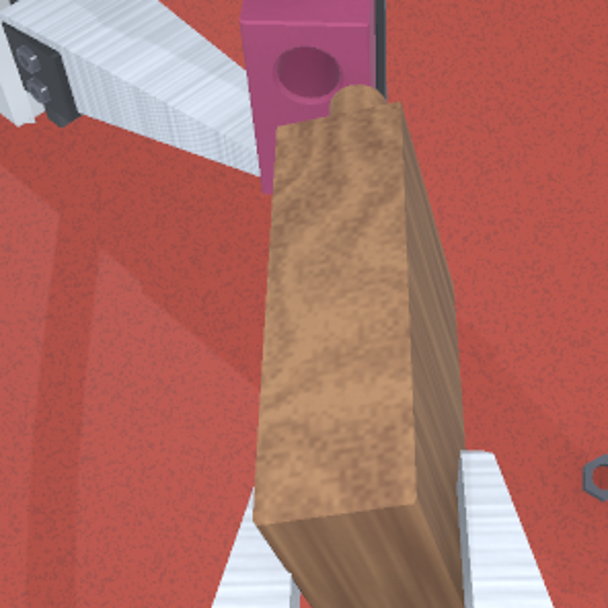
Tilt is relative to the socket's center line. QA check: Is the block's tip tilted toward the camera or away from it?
The tip is tilted 2.1° away from the camera.
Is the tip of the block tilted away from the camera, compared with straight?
Yes
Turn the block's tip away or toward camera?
toward
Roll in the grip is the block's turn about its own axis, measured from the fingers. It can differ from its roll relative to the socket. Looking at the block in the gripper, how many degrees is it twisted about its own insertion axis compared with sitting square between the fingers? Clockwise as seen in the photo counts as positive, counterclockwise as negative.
-13.4°
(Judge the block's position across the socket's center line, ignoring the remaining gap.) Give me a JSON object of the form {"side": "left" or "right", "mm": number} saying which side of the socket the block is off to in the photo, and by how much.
{"side": "right", "mm": 10}
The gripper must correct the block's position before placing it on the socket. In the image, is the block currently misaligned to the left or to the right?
To the right
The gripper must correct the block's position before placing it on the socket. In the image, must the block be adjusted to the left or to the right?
To the left
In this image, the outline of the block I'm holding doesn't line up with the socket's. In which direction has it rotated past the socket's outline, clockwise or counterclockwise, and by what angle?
Counterclockwise, 13.4°.
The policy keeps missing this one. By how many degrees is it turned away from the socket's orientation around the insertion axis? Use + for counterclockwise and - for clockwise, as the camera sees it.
13.4°
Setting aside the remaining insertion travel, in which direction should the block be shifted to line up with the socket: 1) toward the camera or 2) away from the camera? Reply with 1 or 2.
2
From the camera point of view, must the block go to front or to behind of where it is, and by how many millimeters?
To behind, 2 mm
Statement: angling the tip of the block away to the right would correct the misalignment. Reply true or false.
true
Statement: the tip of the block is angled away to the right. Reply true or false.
false
